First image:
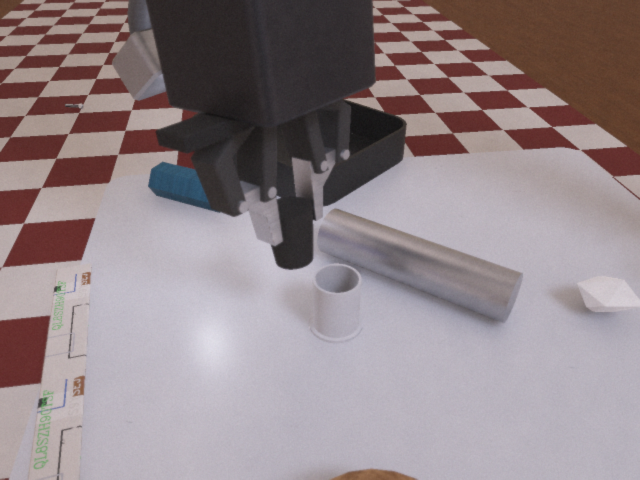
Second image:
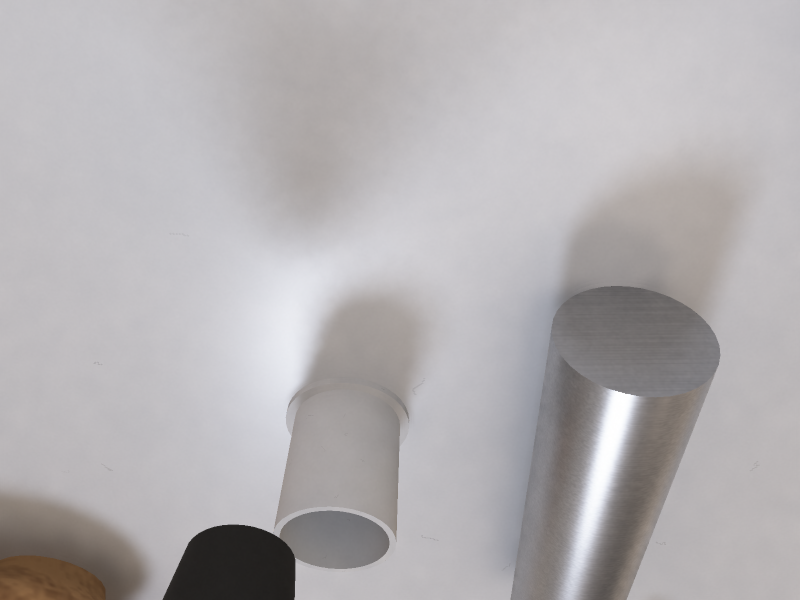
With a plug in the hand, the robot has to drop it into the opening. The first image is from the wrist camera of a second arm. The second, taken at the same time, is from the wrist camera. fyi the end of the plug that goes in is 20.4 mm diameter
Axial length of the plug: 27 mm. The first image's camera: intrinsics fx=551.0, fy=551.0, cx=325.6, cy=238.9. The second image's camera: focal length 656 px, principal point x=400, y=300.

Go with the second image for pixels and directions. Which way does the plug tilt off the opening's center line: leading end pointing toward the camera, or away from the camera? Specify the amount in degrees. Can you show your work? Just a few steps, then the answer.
If it were straight, the plug would be seen about 63° from end-on
It's seen about 55° from end-on
Its rear end leans 63 - 55 = 8° toward the camera, so its leading end points away from the camera
So: Away, 8°

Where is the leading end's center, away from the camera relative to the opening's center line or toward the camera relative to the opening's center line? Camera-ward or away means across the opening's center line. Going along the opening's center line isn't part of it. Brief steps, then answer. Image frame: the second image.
The second image: leading end at x=240, y=560, opening at x=334, y=541
The first image: leading end at x=294, y=259, opening at x=337, y=278
Let g be the gap along the axis, d the offset away from the second image's camera, and s the offset to the right in the second image
s ≈ -15.4 mm
In the second image it looks 4.1 mm out along the axis: 0.87 g + 0.49 d + 0.03 s = 4.1
In the first image it looks 8.2 mm out along the axis: 0.77 g - 0.44 d + 0.46 s = 8.2
Solving: g = 12.5 mm, d = -12.9 mm
So: Toward

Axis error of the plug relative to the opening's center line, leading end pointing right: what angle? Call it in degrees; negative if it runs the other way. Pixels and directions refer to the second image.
0

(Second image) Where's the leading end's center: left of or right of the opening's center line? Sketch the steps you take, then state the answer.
Leading end at x=240, y=560, opening at x=334, y=541
Gap along the axis ≈ 12.5 mm
Pushed straight in, it lands at x=255, y=492
Its miss has a component of 85.4 px left
Scale that way ≈ 5.55 px/mm
Offset = 85.4 / 5.55 = 15.4 mm
So: Left
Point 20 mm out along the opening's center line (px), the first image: x=338, y=244
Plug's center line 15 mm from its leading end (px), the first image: x=290, y=230
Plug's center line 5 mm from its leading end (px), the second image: x=234, y=589
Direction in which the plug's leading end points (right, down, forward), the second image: [0.00, -0.53, 0.84]
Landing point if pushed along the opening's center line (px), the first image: x=295, y=280
